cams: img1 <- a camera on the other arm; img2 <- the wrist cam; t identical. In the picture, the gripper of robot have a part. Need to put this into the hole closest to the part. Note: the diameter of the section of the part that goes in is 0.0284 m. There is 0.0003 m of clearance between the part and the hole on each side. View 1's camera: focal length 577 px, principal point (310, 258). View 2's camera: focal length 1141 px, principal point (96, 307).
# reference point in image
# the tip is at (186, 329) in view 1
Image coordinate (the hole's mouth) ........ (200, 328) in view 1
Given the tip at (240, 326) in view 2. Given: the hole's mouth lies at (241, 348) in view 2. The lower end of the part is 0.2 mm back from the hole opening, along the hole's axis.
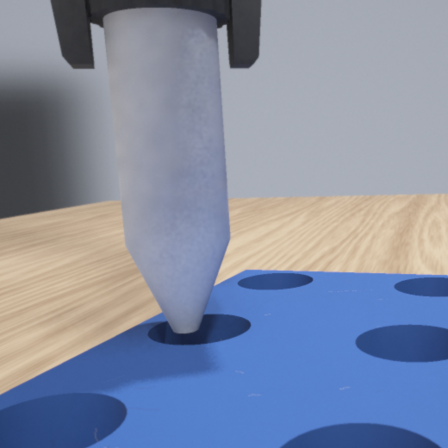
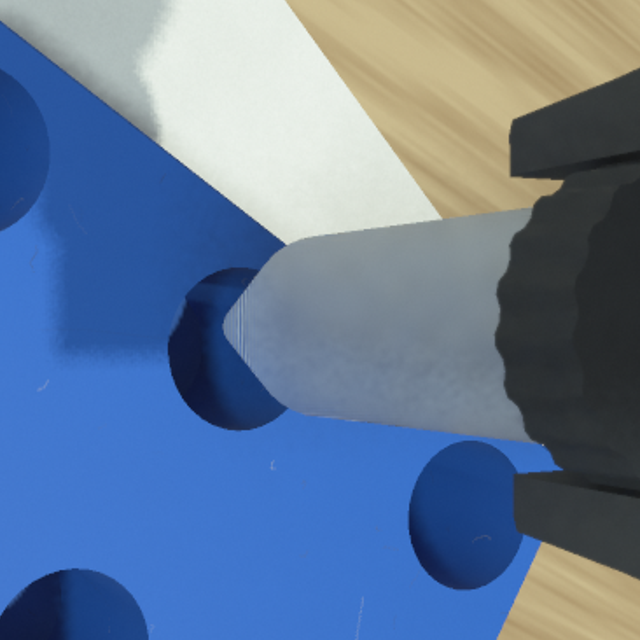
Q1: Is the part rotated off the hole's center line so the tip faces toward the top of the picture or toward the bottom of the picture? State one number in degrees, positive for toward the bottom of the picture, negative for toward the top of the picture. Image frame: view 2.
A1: 0
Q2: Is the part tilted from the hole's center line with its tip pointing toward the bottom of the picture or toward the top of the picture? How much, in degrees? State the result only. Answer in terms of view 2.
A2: 0 degrees
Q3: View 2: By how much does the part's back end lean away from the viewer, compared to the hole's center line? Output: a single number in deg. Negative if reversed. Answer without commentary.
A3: 0
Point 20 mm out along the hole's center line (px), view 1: (194, 259)
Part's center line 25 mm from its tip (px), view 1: (179, 242)
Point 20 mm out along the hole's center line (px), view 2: (303, 350)
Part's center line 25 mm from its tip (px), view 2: (321, 326)
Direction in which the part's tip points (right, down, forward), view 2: [-0.39, 0.02, 0.92]
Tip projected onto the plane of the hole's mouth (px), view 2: (240, 326)
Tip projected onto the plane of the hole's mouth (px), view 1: (186, 330)
